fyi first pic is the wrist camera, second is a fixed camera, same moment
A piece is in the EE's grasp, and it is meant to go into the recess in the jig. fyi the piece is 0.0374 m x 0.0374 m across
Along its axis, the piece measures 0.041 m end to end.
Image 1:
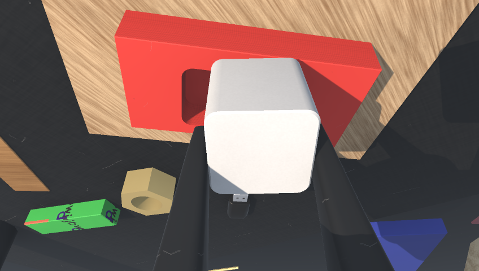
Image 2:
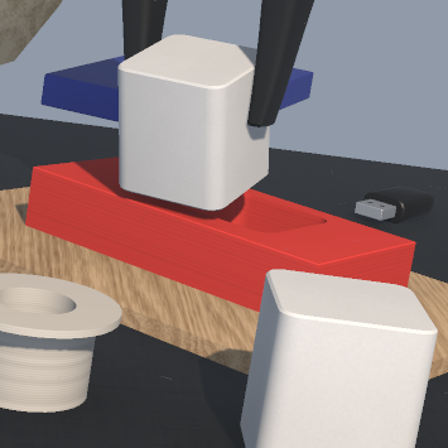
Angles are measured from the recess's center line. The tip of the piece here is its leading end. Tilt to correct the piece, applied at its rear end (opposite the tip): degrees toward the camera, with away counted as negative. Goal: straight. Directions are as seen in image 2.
-12°
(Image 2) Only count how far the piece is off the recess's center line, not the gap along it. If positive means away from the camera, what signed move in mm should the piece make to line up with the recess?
+3 mm
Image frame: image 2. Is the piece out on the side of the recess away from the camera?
No
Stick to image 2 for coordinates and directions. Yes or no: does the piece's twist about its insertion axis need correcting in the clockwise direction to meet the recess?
Yes
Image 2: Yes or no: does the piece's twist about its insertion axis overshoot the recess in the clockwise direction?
No
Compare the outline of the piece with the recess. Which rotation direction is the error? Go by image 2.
Counterclockwise
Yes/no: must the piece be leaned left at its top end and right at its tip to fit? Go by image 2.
no
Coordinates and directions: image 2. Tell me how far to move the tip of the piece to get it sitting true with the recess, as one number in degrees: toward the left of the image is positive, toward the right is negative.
8°
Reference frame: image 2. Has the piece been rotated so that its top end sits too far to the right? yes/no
no
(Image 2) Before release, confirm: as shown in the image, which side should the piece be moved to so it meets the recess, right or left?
Right
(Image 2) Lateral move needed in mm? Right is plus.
20 mm
